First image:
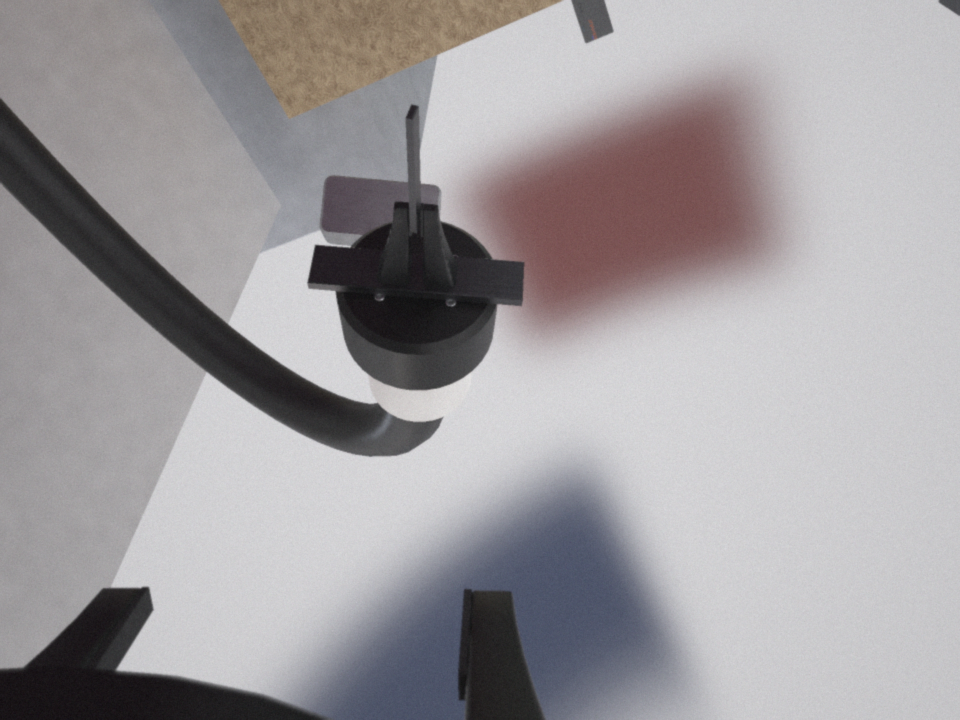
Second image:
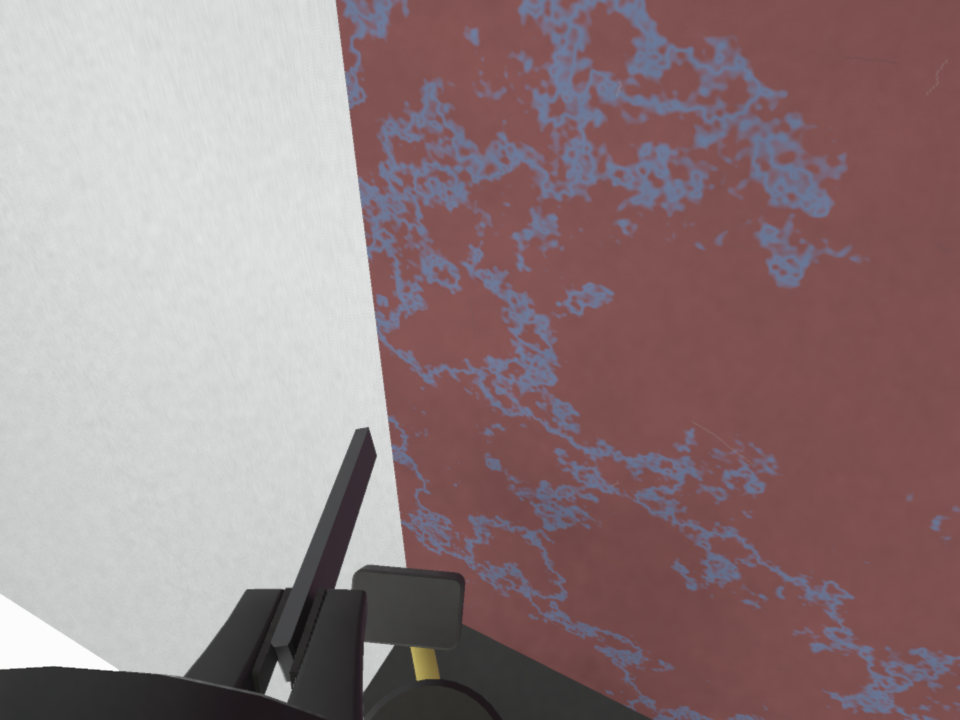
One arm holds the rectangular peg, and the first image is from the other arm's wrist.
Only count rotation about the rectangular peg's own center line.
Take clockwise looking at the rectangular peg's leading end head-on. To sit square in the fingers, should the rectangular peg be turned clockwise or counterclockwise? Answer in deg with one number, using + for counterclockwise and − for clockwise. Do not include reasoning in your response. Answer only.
11

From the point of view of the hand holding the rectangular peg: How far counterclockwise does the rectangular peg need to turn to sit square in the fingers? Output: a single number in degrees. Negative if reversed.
-11

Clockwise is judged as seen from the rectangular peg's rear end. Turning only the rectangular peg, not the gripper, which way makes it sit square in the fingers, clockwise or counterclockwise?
Clockwise
